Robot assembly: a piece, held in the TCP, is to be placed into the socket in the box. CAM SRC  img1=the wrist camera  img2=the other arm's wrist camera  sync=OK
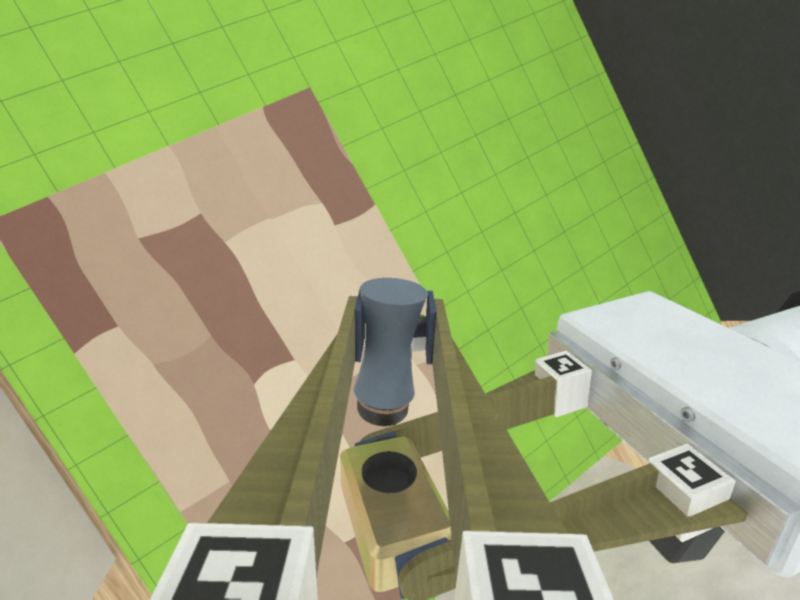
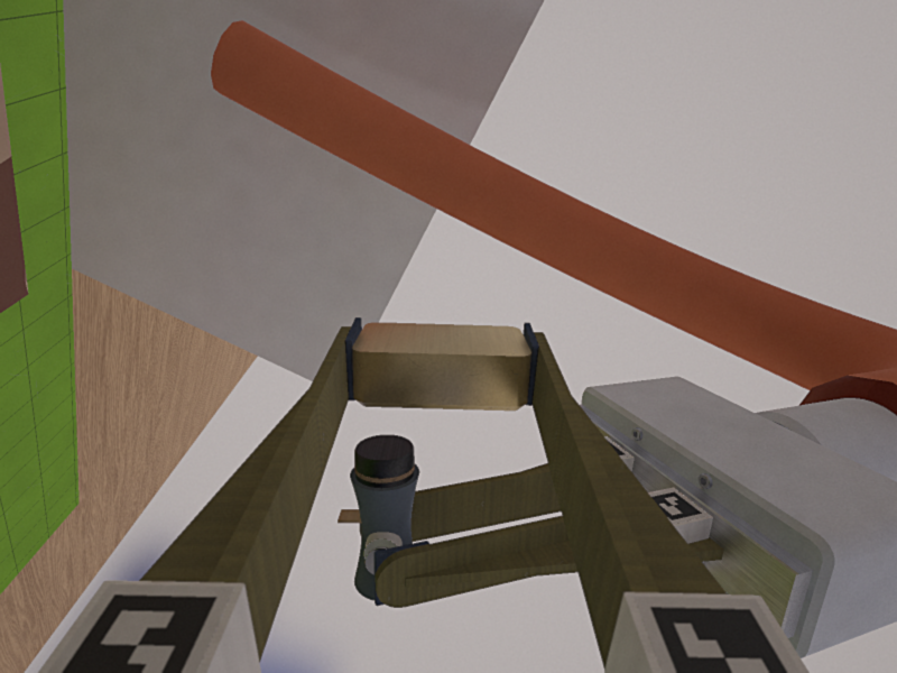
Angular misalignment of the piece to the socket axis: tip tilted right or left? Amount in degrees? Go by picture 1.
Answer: 3.5° left

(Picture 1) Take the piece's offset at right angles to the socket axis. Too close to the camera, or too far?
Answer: Too far.

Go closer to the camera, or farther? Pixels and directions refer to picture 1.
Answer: Closer.

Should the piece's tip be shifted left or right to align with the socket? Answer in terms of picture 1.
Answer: right

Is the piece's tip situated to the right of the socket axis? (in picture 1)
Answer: no
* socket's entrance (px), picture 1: x=389, y=471
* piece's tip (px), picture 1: x=382, y=410
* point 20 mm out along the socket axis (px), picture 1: x=390, y=423
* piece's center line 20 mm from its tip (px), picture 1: x=387, y=359
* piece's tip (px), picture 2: x=384, y=446
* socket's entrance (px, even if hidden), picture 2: x=420, y=391
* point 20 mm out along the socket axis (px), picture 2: x=419, y=454
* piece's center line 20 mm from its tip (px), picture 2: x=385, y=507
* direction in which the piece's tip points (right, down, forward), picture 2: [0.01, -0.97, -0.24]
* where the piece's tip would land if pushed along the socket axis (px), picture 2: x=384, y=391
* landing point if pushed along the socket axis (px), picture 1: x=381, y=450
